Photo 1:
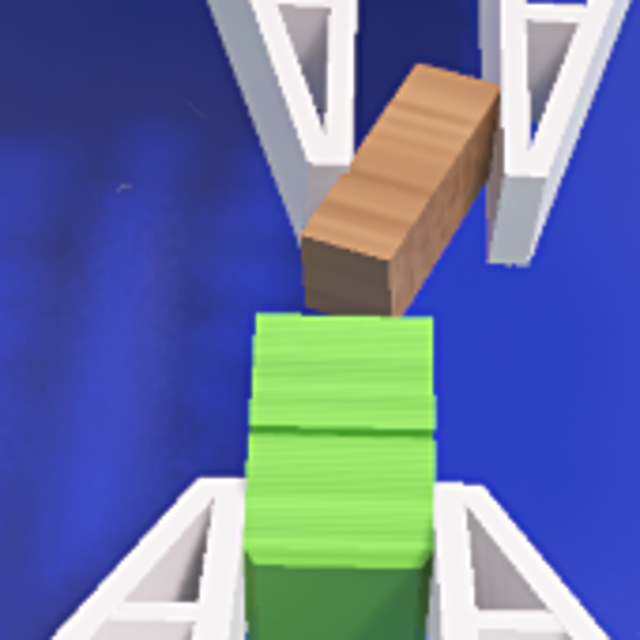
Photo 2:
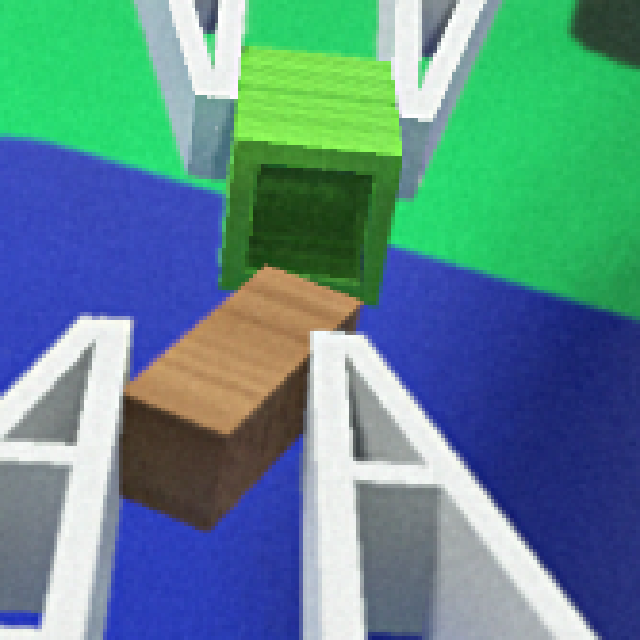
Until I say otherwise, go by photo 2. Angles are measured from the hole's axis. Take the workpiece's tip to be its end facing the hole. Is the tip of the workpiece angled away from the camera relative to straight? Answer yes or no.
yes

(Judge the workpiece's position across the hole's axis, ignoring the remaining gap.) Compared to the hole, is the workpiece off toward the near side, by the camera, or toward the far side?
Toward the far side, 3.1 mm.

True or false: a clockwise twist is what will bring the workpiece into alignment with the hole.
False

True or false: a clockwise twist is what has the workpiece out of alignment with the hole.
True

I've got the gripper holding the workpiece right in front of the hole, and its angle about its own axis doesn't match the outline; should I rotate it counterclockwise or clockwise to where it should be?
Rotate it 4° counterclockwise.

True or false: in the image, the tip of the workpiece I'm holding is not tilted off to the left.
True

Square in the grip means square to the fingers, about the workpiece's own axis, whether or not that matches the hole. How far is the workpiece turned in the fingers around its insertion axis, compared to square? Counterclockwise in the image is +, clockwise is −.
-7°
